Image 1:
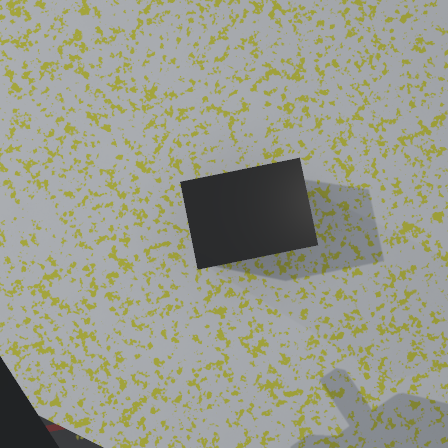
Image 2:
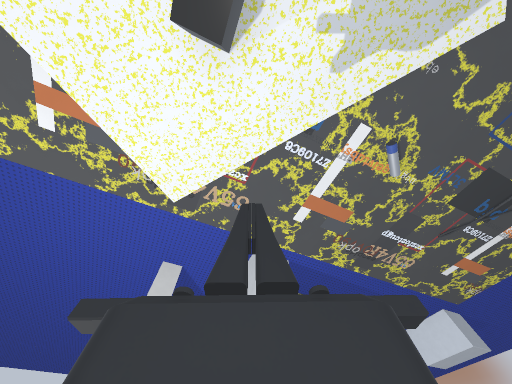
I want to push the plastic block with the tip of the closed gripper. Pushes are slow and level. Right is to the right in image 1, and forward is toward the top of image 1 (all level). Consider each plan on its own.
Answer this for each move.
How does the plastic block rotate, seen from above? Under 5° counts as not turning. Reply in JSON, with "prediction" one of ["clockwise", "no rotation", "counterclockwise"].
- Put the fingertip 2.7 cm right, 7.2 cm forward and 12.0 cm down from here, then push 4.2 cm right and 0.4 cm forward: {"prediction": "counterclockwise"}
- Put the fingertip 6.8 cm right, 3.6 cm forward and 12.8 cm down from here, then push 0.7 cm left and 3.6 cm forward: {"prediction": "clockwise"}
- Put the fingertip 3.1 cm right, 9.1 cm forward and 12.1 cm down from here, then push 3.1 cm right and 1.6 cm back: {"prediction": "counterclockwise"}
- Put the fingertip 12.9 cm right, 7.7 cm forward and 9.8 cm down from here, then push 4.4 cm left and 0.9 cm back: {"prediction": "clockwise"}
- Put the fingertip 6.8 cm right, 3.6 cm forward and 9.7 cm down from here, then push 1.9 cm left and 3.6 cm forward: {"prediction": "clockwise"}
